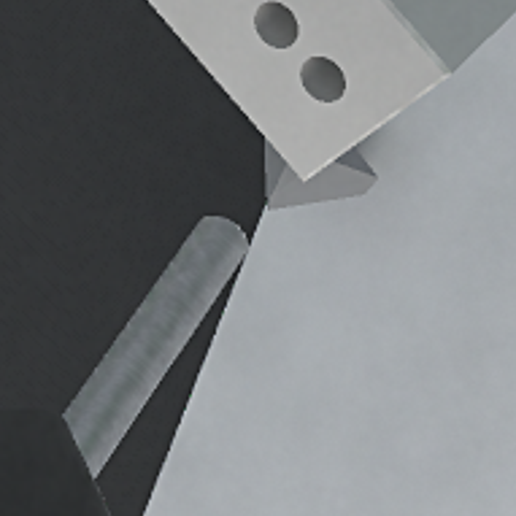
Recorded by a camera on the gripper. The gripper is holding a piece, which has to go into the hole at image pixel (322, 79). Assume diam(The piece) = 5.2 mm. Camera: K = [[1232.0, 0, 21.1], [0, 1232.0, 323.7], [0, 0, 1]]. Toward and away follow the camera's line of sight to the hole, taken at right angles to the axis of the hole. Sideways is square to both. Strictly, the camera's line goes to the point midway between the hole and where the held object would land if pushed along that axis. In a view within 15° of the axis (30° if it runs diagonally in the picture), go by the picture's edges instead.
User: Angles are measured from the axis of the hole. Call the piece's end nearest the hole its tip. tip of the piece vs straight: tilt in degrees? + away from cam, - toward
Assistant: -7°

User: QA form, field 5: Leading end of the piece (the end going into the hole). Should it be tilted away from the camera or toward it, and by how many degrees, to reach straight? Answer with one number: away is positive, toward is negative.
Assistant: 7°

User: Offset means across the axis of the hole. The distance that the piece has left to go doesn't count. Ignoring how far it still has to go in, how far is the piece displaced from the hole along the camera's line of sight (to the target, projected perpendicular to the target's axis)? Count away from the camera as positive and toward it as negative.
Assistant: -5 mm

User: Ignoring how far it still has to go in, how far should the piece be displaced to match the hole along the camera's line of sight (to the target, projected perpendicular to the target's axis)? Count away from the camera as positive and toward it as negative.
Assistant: +5 mm

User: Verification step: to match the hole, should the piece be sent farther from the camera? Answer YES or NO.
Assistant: YES

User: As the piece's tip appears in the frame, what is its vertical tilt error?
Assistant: Tip tilted up

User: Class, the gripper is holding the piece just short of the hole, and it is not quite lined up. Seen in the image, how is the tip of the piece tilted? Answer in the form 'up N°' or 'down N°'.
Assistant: up 10°

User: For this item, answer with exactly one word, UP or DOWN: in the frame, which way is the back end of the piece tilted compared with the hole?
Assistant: DOWN

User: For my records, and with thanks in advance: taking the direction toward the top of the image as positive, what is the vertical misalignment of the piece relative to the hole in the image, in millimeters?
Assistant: -5 mm

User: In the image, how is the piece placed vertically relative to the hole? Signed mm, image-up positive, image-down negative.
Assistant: -5 mm
